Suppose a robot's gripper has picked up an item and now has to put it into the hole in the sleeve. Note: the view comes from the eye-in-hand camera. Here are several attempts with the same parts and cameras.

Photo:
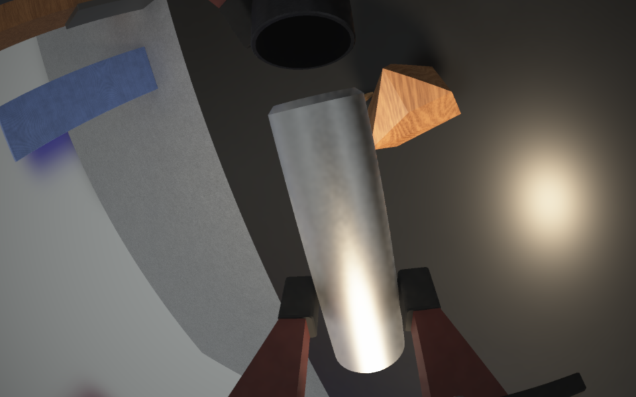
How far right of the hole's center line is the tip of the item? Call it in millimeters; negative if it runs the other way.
+2.1
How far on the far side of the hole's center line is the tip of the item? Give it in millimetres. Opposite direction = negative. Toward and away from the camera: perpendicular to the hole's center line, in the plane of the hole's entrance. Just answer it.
+2.9
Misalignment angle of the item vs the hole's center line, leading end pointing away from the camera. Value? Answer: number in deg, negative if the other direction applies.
-24
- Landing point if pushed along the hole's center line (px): (310, 49)
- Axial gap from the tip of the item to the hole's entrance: 16.0 mm

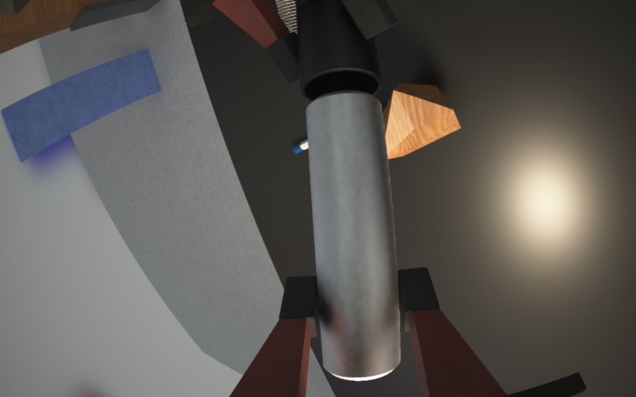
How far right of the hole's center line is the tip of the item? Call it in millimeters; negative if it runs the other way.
0.0
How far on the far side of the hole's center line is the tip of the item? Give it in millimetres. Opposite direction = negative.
0.0
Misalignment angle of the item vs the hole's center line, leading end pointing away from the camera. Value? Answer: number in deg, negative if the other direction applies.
0
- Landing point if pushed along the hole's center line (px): (341, 89)
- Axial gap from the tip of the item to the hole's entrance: 6.3 mm

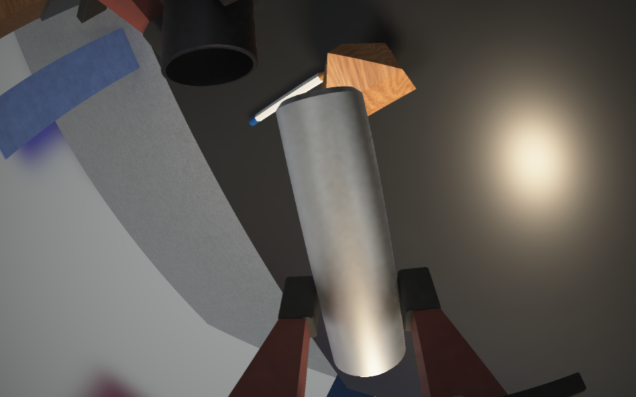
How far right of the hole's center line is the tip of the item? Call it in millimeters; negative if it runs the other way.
+32.7
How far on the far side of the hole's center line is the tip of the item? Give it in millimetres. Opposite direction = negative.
+1.9
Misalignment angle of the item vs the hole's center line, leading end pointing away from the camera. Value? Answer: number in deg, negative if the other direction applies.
-8
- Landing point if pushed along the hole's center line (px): (312, 59)
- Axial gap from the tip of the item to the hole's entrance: 12.9 mm

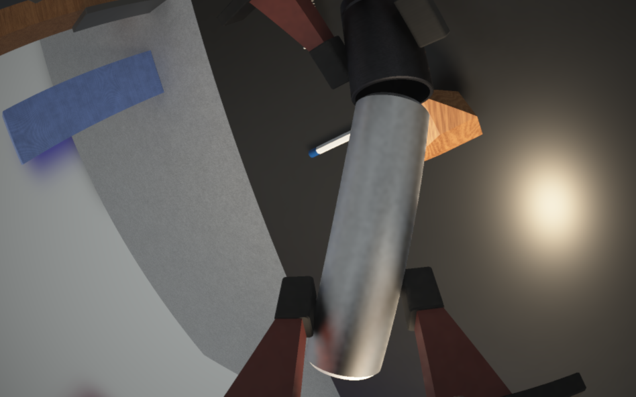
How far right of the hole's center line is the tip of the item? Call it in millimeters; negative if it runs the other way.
-0.5
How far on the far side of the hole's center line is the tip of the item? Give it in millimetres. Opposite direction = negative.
+2.1
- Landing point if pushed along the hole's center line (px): (391, 99)
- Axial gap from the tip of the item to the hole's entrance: 3.3 mm

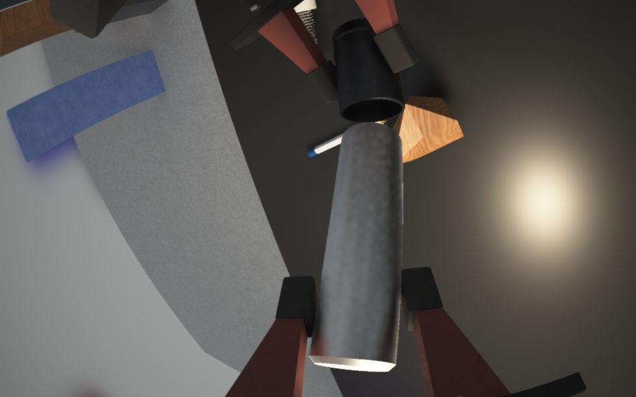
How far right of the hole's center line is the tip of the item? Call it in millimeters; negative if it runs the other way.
-2.0
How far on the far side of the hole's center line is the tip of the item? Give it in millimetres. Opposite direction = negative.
+0.2
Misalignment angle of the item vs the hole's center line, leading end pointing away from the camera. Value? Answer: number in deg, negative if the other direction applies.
+28
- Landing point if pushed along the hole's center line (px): (368, 112)
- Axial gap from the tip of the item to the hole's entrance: 14.2 mm

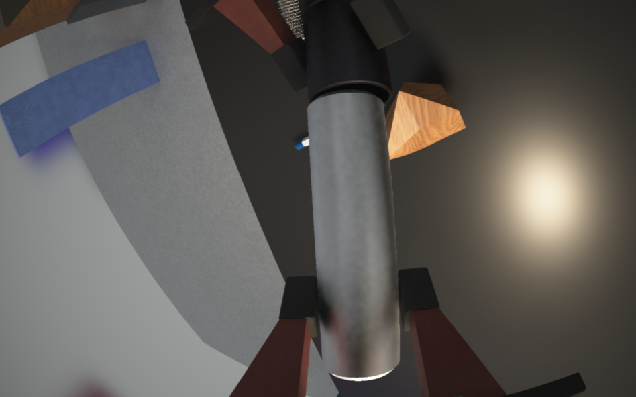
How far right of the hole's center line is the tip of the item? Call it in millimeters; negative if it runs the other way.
-2.4
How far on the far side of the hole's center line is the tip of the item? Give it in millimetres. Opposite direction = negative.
+0.8
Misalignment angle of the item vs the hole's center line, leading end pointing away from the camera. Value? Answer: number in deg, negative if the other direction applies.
+1
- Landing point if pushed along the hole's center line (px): (344, 101)
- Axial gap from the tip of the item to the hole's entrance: 0.7 mm
